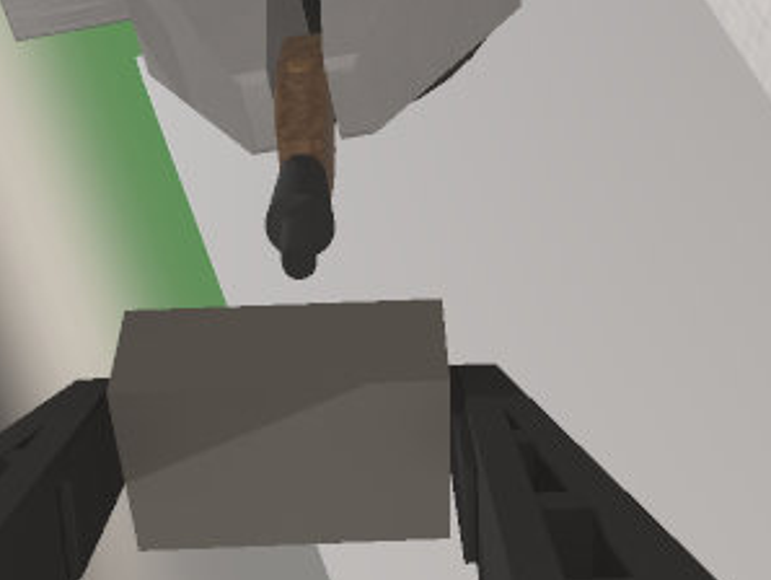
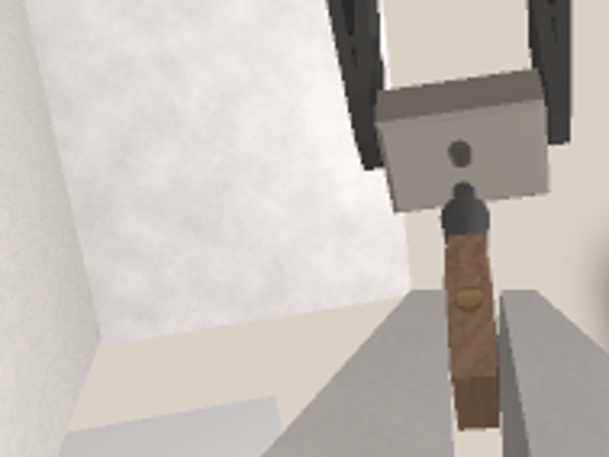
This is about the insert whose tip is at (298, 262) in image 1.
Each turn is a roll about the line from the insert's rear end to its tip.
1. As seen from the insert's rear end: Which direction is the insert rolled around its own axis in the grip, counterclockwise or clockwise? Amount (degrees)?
7° counterclockwise

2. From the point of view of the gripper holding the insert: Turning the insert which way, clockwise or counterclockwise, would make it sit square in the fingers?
clockwise
